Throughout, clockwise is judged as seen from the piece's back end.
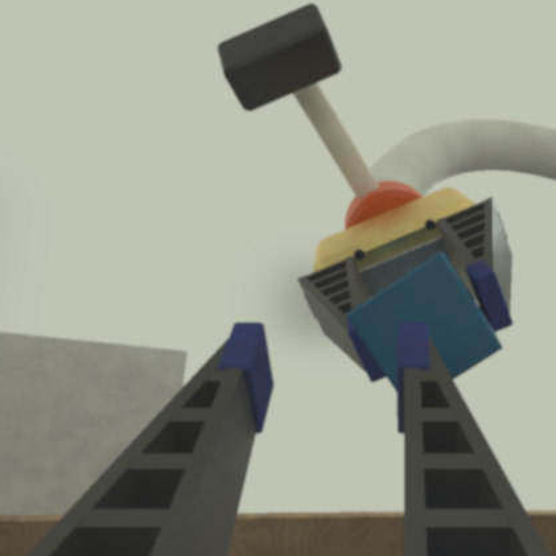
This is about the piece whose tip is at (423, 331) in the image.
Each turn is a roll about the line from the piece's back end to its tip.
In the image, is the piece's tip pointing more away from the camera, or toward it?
toward
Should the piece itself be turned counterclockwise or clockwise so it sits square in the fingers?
counterclockwise
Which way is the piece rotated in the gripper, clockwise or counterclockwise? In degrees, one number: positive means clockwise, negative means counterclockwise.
11
